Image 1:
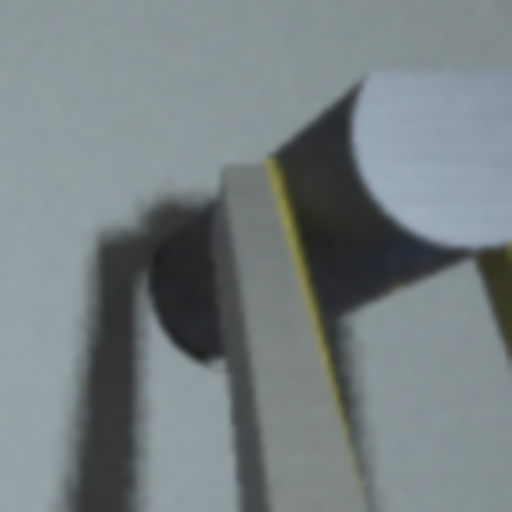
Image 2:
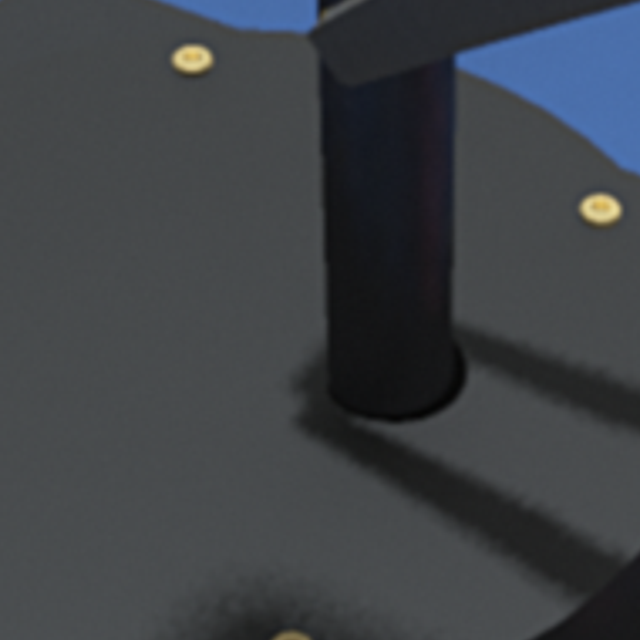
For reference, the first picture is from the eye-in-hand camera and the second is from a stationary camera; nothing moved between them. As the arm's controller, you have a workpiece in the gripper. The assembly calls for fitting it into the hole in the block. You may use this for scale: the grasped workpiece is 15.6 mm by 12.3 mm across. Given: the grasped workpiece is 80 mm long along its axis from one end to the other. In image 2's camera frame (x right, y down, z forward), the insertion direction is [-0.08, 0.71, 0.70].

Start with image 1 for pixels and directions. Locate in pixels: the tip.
[229, 282]
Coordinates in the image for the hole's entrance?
[238, 286]
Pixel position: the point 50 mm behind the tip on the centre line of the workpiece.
[356, 203]
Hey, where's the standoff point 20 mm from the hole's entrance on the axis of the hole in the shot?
[277, 270]
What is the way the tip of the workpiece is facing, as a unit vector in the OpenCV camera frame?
[0.02, 0.14, 0.99]
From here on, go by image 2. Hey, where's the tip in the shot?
[387, 369]
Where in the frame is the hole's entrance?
[393, 368]
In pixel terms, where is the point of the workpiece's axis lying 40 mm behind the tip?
[384, 105]
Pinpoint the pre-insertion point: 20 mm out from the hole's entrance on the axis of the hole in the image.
[398, 248]
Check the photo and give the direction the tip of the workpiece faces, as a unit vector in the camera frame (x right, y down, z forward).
[-0.04, 0.74, 0.67]
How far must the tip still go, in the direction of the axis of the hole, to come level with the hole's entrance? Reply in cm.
0.05 cm
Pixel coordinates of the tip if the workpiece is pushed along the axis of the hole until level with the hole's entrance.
[387, 372]
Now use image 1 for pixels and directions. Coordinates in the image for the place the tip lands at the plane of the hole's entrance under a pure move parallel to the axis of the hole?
[228, 282]
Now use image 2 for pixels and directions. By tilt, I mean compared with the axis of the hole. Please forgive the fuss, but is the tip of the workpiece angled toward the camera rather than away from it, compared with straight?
Yes
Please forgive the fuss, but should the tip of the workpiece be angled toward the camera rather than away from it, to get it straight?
No
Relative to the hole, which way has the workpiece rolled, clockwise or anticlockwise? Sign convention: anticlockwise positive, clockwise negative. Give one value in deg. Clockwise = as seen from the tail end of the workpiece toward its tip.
-2.6
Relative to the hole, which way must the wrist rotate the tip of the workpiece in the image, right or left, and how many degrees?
Left, 1.9 degrees
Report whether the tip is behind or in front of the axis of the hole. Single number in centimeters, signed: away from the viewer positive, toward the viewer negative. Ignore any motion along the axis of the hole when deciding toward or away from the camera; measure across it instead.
-0.07
